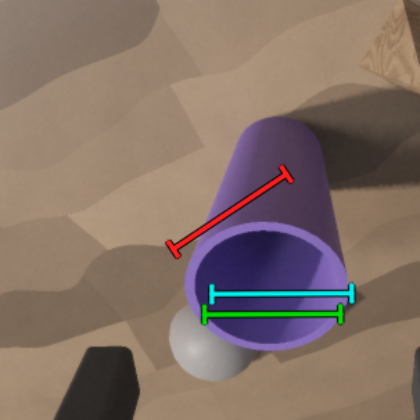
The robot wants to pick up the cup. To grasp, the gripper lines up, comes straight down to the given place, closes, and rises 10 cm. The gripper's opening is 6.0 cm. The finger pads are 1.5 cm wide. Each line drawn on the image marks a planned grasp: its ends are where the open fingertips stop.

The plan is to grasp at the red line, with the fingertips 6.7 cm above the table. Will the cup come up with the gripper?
No.
